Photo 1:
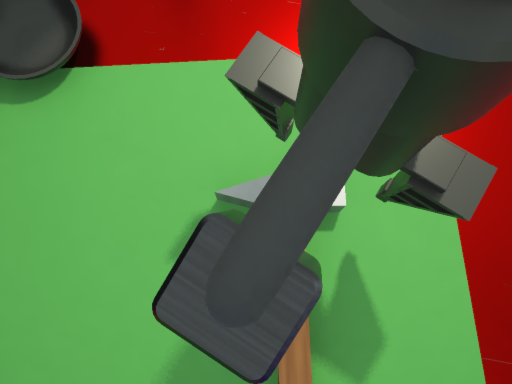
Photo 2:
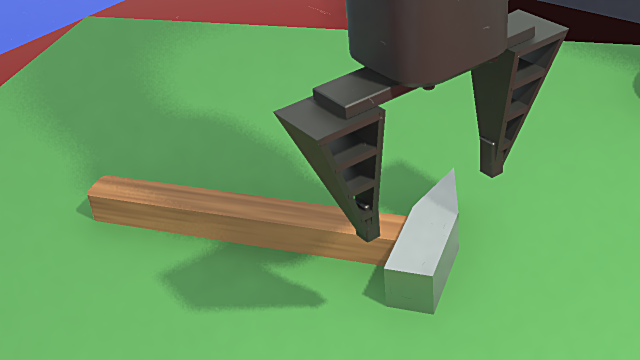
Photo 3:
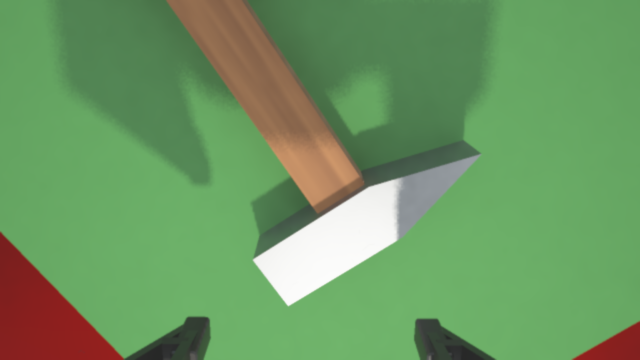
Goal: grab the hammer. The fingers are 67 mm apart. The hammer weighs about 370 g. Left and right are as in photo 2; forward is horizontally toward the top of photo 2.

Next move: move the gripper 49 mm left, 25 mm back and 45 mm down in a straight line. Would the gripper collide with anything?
Yes.
